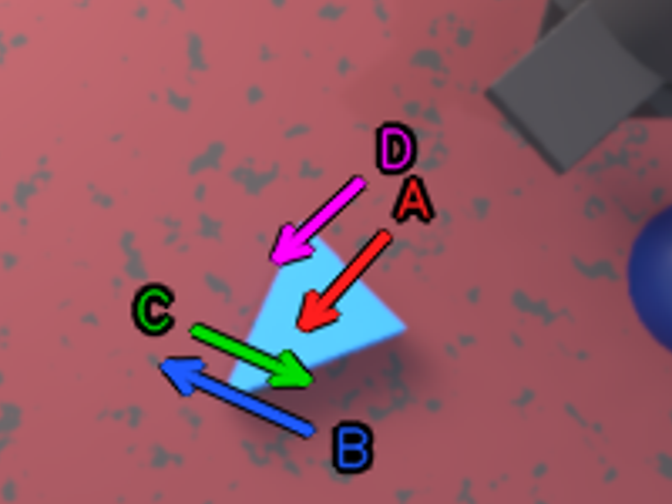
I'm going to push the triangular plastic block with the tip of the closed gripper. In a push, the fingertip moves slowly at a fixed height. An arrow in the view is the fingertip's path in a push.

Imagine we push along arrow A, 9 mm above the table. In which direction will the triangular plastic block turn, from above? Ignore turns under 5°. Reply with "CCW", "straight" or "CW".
straight
